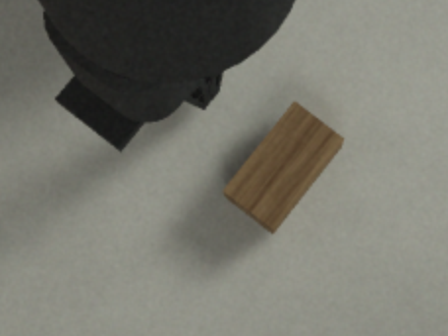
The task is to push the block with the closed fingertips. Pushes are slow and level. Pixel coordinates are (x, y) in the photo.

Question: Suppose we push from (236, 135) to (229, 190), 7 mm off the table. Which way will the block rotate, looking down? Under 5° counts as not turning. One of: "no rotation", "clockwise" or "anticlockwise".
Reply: anticlockwise
